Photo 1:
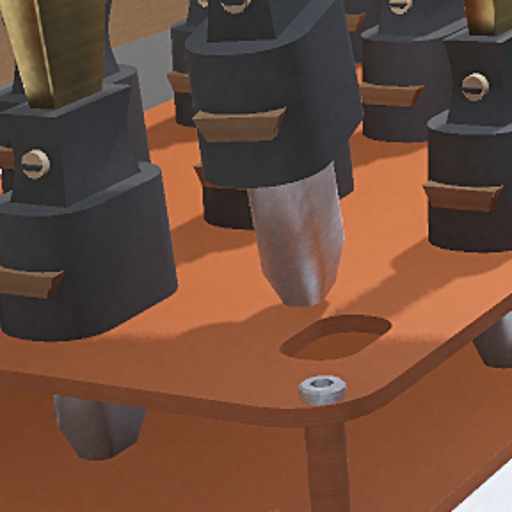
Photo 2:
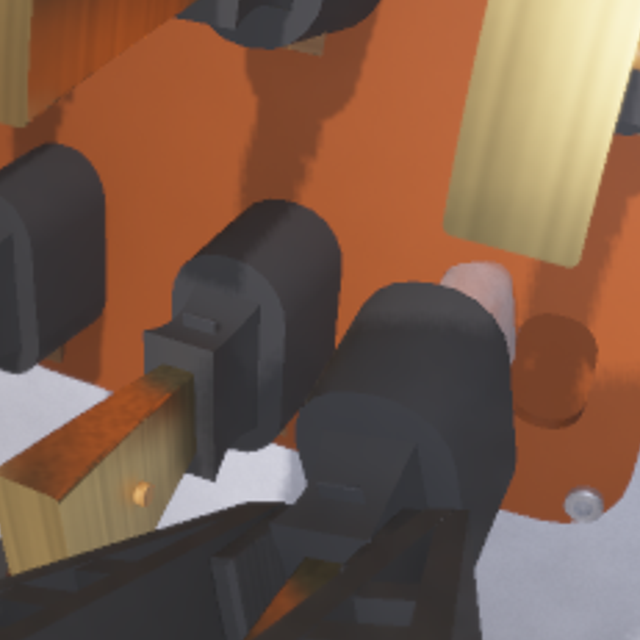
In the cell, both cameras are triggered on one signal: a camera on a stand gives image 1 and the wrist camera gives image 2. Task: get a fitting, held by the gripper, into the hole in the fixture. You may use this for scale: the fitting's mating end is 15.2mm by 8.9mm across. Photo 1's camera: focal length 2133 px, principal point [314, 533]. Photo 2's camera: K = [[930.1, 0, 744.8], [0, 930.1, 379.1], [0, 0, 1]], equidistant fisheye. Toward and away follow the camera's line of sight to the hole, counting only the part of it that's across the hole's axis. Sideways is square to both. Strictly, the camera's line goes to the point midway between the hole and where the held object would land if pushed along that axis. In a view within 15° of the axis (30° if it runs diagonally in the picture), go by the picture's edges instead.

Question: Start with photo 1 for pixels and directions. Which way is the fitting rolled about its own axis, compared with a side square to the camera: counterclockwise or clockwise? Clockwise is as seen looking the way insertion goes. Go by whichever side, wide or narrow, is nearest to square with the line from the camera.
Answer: clockwise

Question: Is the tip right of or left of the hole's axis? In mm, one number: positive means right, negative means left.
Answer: -3

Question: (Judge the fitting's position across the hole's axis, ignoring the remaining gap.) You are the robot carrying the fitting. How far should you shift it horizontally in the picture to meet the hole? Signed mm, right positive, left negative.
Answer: +3 mm

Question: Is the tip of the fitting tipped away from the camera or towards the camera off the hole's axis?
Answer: away

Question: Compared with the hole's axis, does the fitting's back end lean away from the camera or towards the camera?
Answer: towards

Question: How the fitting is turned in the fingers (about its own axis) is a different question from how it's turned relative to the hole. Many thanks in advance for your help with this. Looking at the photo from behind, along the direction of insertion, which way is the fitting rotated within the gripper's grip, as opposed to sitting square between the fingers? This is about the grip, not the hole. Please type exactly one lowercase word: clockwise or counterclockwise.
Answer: clockwise

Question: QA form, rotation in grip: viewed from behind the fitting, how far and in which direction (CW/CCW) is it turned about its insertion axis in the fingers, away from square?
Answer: 6° CW

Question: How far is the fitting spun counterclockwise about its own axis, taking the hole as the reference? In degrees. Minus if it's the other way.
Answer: +11

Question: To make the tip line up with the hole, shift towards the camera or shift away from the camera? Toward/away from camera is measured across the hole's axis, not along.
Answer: towards

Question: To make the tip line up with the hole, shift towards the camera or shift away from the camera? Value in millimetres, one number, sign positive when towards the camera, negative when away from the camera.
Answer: +13

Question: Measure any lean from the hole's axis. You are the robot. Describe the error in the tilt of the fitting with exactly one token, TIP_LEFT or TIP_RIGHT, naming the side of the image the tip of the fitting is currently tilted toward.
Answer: TIP_RIGHT

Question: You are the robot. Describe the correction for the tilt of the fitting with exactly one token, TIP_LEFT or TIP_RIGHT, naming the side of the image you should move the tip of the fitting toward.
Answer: TIP_LEFT

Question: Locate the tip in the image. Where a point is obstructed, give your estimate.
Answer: [309, 290]

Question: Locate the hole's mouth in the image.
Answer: [336, 336]

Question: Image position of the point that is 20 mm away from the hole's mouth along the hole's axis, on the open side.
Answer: [325, 185]

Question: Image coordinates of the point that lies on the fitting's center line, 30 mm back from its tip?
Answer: [273, 76]

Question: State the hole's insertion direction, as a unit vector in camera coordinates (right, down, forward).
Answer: [0.07, 0.91, 0.42]

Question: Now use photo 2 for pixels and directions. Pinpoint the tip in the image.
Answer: [491, 295]

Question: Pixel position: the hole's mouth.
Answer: [550, 373]

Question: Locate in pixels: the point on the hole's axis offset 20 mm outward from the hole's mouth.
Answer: [519, 459]

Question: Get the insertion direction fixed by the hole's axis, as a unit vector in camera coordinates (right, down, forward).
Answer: [0.00, -0.49, 0.87]

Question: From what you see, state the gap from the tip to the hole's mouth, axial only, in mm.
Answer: 2 mm

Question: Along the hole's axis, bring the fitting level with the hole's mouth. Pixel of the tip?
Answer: [495, 288]

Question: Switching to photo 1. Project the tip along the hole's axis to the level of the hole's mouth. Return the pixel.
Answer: [310, 305]
